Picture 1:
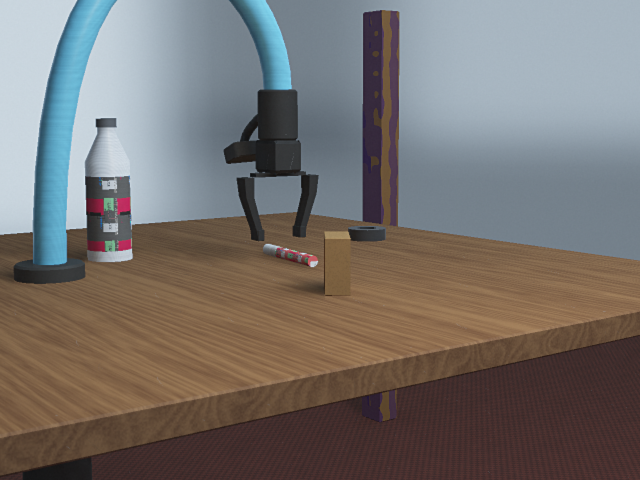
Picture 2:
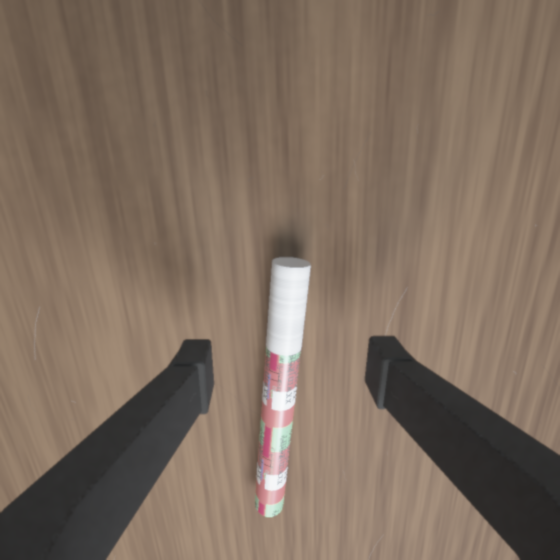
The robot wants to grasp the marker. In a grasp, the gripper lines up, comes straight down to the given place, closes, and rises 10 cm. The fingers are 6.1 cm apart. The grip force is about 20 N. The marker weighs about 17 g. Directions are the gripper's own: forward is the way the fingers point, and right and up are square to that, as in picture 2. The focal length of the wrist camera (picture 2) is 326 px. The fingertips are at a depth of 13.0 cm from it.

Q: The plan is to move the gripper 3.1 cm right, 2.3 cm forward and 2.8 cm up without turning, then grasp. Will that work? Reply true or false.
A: false

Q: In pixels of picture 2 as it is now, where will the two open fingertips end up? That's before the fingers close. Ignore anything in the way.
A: [288, 275] and [424, 274]

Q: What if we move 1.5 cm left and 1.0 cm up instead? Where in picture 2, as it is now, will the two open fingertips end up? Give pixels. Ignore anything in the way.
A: [170, 340] and [329, 337]
